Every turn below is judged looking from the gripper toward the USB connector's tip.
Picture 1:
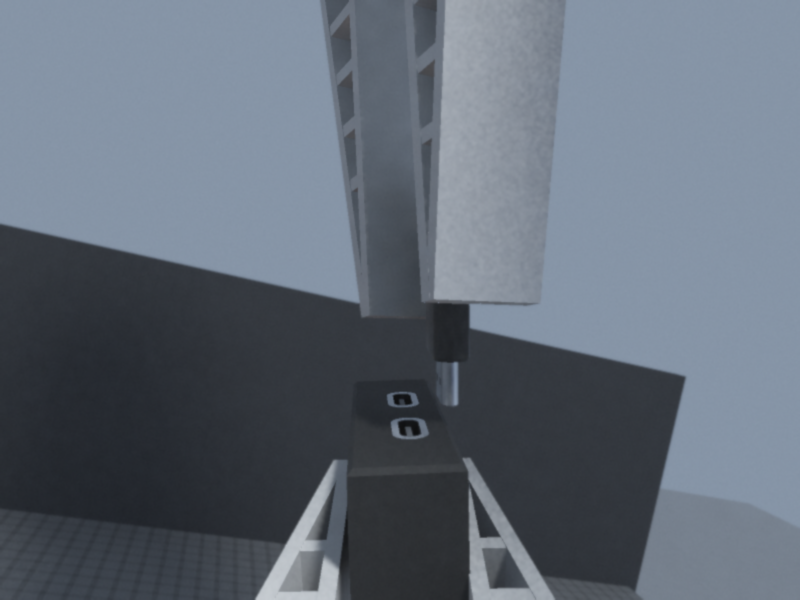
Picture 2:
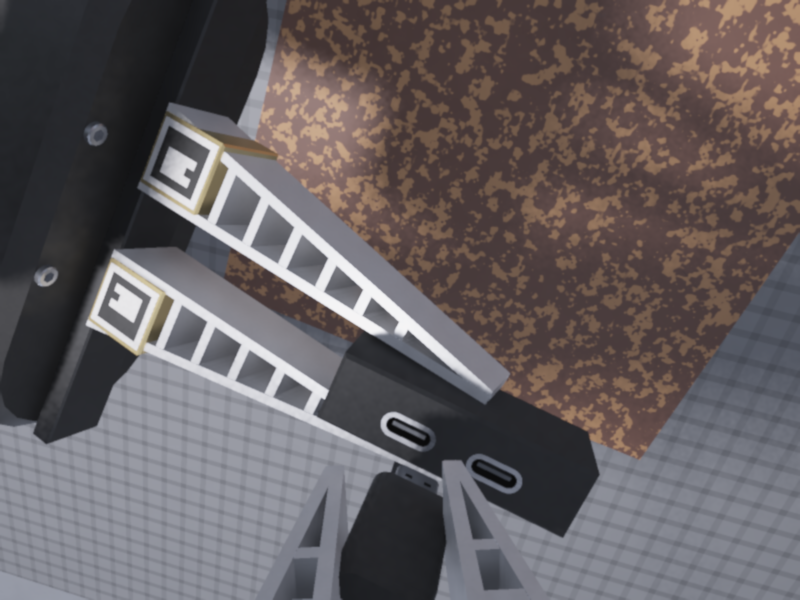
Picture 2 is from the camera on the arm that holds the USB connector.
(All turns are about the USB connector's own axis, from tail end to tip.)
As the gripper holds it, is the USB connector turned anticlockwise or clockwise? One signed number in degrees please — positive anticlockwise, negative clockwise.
-25
